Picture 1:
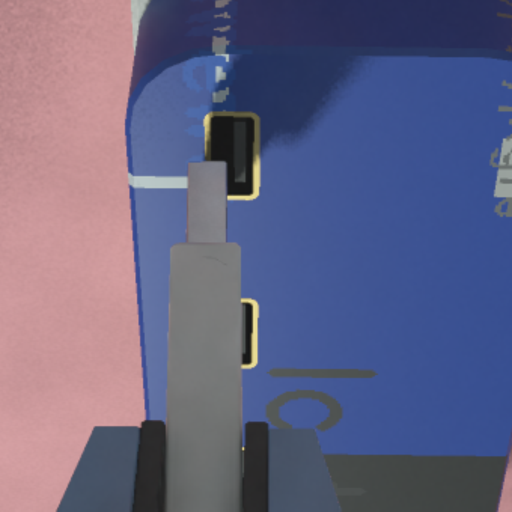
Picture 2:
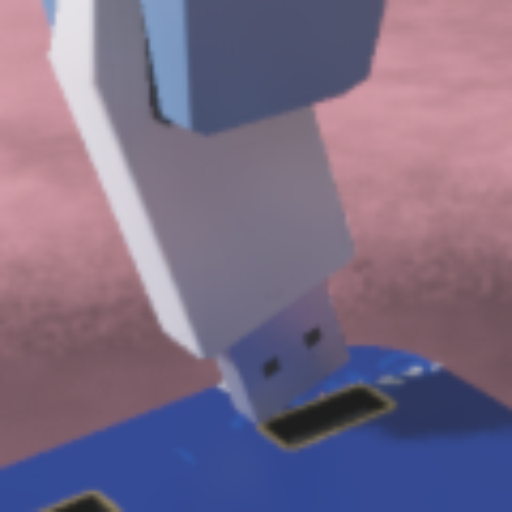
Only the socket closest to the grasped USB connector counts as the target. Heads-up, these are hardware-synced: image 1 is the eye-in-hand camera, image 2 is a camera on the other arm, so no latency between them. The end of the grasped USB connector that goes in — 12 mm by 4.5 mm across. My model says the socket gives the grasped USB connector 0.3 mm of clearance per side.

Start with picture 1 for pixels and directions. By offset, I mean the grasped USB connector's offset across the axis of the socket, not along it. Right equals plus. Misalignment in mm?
-2.7 mm
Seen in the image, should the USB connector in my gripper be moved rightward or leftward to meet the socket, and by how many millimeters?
Rightward, 2.7 mm
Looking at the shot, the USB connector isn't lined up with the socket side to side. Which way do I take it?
Right
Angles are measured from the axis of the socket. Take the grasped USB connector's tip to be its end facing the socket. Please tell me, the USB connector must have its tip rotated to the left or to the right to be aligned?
To the right.
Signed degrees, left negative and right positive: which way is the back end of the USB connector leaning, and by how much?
+3°
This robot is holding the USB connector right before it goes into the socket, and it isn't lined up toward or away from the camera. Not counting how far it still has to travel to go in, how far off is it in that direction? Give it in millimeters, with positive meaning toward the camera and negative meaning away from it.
-2.1 mm
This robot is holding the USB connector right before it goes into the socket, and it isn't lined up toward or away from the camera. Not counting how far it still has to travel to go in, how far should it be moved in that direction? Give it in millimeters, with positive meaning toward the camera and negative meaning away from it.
+2.1 mm
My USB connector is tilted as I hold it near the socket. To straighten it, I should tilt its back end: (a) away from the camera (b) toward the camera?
b
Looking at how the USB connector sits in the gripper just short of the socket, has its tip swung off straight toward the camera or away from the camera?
Its tip has swung 17° toward the camera.
